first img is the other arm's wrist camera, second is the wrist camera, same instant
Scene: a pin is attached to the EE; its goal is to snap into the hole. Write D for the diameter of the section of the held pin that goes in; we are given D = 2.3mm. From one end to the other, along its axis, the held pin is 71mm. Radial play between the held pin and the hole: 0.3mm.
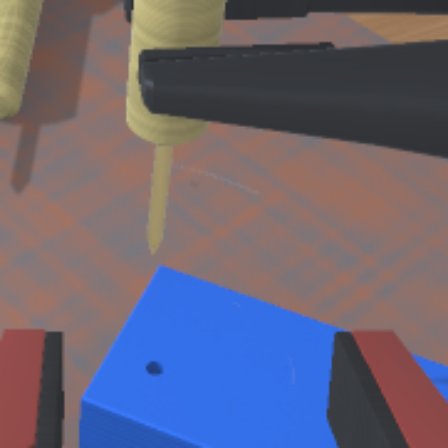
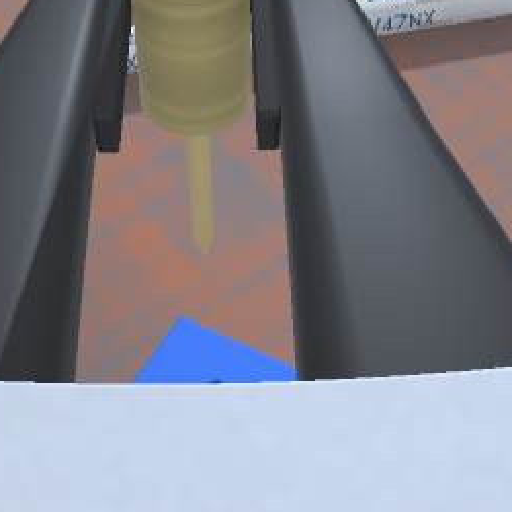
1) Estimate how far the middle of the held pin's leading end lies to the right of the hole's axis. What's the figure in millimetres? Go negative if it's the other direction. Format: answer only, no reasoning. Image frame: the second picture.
-0.5

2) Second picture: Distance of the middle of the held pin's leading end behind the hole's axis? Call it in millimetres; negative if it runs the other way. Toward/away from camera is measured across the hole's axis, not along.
2.4

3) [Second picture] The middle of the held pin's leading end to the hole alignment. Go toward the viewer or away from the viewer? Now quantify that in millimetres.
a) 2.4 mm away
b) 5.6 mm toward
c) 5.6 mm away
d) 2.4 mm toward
d
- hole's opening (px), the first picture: (155, 368)
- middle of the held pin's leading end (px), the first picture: (153, 254)
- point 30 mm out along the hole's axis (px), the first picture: (170, 236)
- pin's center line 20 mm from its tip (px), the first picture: (164, 147)
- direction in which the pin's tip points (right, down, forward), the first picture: [-0.02, 0.65, 0.76]
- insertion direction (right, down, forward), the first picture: [-0.02, 0.65, 0.76]
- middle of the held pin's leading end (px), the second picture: (204, 254)
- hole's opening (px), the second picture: (216, 388)
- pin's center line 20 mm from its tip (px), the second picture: (197, 132)
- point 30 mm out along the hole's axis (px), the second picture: (209, 256)
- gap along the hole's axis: 27.1 mm
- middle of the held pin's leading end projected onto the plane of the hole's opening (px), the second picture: (211, 373)
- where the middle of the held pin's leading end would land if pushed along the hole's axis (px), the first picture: (140, 372)

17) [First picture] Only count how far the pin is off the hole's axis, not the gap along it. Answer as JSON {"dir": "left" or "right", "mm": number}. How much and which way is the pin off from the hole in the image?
{"dir": "left", "mm": 2.2}
